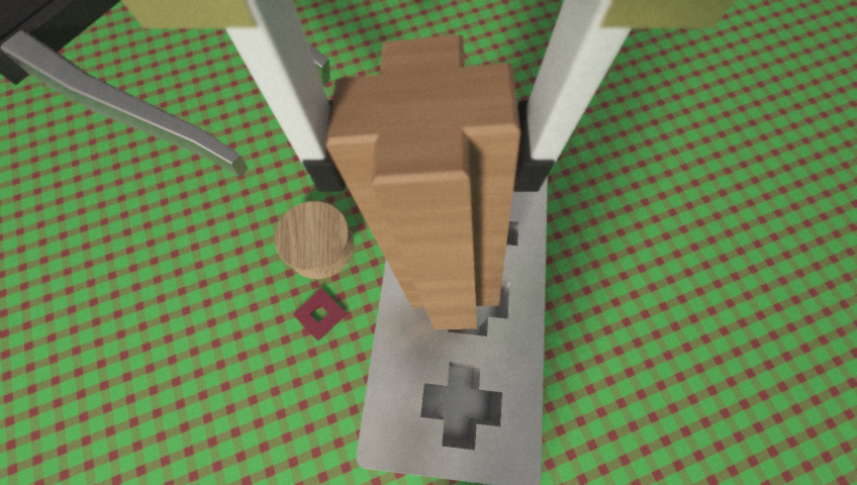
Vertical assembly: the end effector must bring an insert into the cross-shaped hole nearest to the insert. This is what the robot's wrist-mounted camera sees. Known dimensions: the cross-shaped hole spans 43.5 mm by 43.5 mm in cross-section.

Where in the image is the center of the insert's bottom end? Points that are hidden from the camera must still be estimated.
(454, 287)

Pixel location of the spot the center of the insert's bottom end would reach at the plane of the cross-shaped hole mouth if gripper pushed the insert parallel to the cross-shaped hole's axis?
(451, 300)

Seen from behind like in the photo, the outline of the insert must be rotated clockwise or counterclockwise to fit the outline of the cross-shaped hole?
clockwise

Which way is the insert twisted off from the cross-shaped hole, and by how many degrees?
Counterclockwise, 6°

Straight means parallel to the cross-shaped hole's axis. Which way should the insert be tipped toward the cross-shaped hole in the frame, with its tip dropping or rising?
rising

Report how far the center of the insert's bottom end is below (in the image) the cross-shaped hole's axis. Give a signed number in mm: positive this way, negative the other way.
3

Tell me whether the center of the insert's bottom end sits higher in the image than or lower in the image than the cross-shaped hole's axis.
lower

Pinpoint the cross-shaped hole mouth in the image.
(470, 295)

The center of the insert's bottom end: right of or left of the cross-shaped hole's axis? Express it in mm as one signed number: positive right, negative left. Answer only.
-11

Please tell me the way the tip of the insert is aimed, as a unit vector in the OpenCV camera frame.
[0.12, 0.43, 0.90]

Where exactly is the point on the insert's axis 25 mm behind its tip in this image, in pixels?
(451, 268)

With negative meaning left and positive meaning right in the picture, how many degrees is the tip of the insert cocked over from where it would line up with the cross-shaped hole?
7°

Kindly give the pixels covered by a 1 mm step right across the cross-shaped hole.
1.8
